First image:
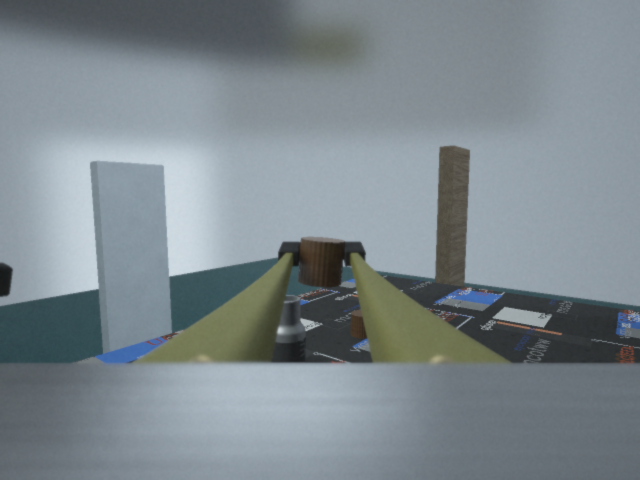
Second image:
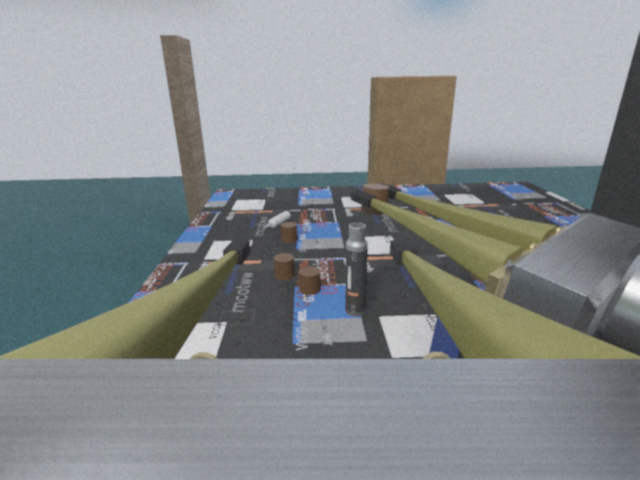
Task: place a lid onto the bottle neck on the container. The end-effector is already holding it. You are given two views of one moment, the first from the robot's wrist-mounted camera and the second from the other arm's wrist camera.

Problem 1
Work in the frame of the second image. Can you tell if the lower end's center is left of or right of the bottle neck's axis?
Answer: Right
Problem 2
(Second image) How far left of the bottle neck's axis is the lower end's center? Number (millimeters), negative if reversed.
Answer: -12.0
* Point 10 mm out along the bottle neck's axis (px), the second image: [357, 212]
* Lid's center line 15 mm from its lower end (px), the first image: [322, 249]
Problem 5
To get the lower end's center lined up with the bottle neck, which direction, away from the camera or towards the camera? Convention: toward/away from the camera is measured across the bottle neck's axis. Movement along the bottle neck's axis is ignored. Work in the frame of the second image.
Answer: Towards
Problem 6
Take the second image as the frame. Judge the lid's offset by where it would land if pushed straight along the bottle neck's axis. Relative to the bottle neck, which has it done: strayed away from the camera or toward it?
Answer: away
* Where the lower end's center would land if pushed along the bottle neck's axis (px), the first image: [319, 299]
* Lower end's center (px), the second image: [373, 211]
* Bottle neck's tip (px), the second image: [357, 225]
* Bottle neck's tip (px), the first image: [286, 298]
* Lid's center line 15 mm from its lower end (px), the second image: [375, 192]
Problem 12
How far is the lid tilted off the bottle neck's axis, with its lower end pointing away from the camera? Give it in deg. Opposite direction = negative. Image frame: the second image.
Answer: -3.6
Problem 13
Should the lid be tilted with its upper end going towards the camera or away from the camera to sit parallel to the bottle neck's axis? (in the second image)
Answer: Towards
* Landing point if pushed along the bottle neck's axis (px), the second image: [373, 221]
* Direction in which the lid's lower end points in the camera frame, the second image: [-0.04, 0.94, 0.34]
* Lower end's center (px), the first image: [319, 282]
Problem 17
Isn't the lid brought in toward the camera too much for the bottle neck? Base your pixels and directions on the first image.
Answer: Yes
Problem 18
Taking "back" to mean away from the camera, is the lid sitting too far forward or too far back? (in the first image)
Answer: too far forward
